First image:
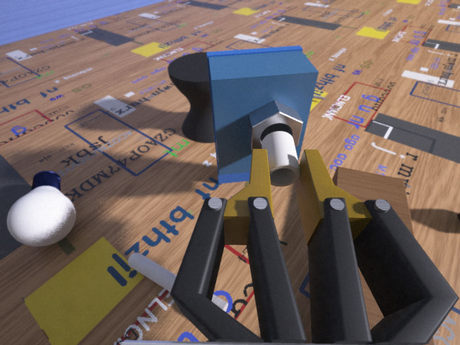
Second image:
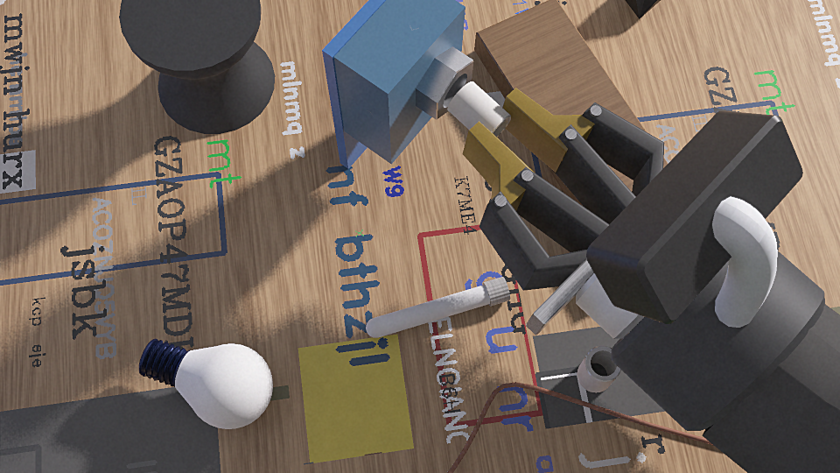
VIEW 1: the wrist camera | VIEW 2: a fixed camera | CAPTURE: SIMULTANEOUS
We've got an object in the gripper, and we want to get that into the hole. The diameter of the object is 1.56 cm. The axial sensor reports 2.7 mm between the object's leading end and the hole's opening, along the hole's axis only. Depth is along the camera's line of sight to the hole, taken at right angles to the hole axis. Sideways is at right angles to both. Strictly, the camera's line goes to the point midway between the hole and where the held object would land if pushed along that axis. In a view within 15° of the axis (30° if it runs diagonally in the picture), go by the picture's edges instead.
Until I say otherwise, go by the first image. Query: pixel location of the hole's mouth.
[276, 136]

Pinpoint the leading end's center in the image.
[277, 143]

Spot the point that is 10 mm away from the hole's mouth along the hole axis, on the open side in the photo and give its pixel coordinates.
[281, 149]

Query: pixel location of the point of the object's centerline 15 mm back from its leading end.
[281, 165]

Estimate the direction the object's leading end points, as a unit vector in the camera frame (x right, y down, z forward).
[0.02, -0.76, 0.65]

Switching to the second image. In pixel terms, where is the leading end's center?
[460, 96]

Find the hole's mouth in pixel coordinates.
[455, 90]

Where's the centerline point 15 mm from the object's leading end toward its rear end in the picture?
[487, 120]

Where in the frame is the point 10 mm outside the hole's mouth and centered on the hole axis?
[475, 103]

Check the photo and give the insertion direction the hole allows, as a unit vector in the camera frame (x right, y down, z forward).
[-0.79, -0.57, 0.22]

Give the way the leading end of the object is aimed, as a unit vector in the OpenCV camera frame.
[-0.71, -0.68, 0.19]

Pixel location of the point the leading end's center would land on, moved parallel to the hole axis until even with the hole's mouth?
[455, 92]

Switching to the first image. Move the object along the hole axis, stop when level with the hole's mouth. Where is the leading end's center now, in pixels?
[276, 139]

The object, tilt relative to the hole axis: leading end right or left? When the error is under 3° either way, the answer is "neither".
right

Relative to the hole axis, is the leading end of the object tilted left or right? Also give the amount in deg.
8.0° right

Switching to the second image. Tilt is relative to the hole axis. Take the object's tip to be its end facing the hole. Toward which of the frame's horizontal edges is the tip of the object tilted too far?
Toward the top edge
